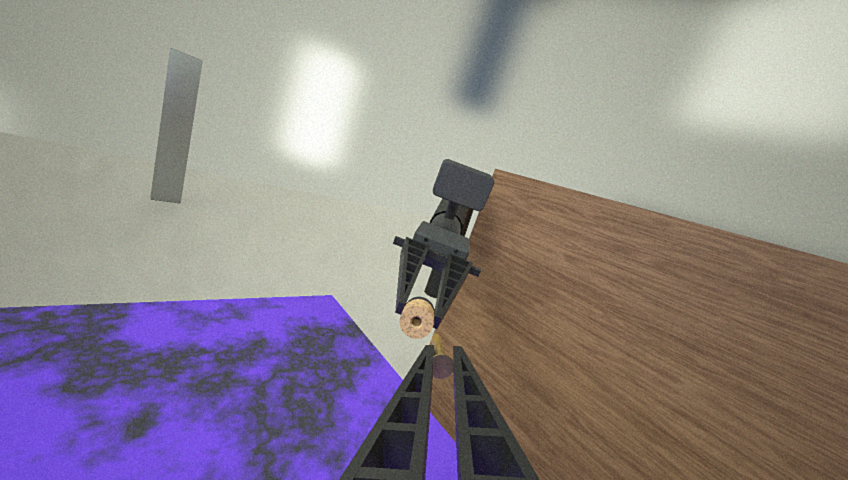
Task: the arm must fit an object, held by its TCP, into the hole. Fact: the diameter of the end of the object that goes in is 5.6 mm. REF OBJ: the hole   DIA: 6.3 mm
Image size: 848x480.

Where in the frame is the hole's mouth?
[416, 322]

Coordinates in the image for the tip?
[435, 333]

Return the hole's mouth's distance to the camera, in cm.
20.6 cm

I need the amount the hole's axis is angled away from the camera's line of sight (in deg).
21°

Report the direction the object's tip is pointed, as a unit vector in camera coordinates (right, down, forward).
[-0.04, -0.09, 1.00]

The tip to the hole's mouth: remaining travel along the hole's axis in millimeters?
7.7 mm

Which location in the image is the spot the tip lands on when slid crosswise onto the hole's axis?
[415, 326]

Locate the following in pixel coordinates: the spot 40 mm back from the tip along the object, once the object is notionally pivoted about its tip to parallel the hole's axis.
[432, 365]

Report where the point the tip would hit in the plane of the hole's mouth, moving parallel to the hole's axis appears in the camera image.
[435, 328]

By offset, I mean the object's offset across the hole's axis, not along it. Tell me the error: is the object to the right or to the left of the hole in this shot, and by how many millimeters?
To the right, 12.8 millimeters

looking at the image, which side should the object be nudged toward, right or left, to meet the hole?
left

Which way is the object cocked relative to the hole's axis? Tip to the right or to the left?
left

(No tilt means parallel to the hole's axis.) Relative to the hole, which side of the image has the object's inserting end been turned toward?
Left

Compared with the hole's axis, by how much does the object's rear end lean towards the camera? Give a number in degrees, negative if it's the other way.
1

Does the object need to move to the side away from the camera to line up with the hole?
No
